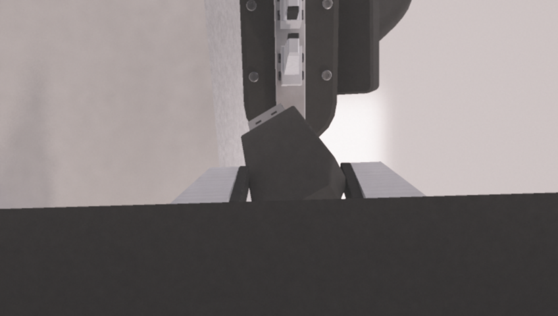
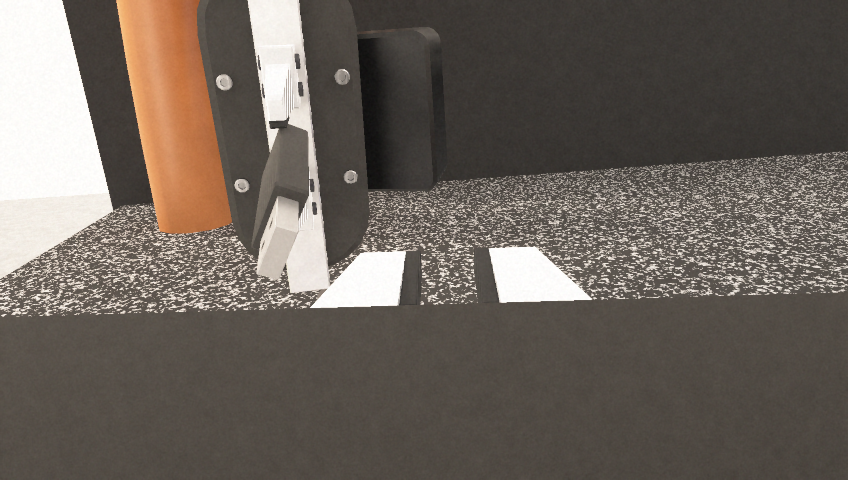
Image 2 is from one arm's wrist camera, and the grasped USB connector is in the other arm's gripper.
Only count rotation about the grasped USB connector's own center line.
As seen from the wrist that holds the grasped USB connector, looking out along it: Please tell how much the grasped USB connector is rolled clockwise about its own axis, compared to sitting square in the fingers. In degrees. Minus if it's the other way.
-25.8
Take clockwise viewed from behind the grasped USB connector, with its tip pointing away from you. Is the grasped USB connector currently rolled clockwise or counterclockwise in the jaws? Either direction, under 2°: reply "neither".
Counterclockwise
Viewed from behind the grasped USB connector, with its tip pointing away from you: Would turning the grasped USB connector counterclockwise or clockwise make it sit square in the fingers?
Clockwise
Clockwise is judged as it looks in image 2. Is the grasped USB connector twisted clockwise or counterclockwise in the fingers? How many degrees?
Clockwise, 25.8°
